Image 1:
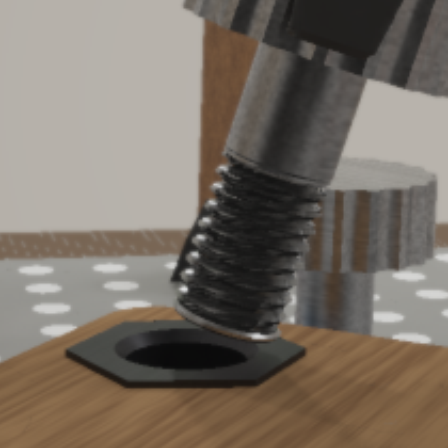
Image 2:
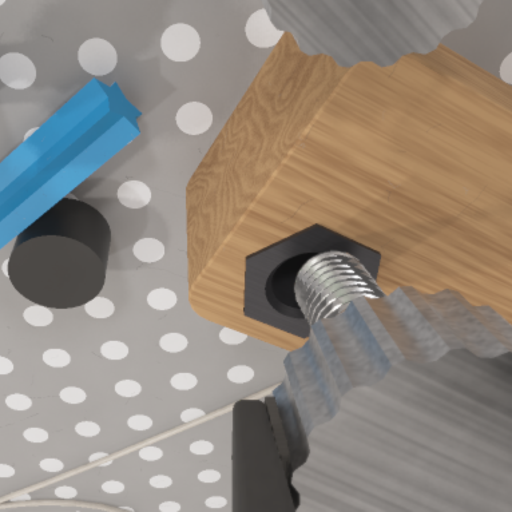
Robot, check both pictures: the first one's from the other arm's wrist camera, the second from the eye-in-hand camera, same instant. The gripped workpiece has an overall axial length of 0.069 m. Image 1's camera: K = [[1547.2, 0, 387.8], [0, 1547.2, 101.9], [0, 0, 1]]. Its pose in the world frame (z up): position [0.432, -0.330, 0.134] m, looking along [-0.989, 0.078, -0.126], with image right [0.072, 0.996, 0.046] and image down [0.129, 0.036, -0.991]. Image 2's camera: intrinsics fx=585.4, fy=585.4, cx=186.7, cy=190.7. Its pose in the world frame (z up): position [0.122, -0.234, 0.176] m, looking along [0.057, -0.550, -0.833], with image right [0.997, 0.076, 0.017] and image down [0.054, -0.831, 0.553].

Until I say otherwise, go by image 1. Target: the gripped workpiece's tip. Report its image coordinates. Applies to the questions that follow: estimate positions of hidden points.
[224, 322]
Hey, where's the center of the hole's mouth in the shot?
[187, 348]
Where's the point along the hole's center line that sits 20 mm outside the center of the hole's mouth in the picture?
[190, 236]
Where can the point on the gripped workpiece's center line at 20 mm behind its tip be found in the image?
[261, 214]
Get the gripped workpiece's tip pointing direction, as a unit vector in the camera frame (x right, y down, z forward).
[-0.33, 0.94, 0.08]
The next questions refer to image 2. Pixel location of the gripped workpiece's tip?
[330, 283]
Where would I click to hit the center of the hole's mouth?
[310, 286]
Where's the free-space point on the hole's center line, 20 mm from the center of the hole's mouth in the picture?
[325, 341]
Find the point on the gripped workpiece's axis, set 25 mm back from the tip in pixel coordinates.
[359, 333]
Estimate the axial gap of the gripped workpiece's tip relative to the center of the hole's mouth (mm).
5.7
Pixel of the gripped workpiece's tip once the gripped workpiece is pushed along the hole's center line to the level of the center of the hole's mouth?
[325, 269]
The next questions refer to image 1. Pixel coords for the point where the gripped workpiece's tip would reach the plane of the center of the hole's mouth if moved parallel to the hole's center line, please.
[223, 354]
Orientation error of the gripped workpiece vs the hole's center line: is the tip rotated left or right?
left
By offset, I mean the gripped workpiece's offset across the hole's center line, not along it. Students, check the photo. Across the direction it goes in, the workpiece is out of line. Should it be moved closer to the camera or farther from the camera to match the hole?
Farther
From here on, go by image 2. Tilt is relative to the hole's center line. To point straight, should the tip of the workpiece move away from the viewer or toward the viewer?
toward
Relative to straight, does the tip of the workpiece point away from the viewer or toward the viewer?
away
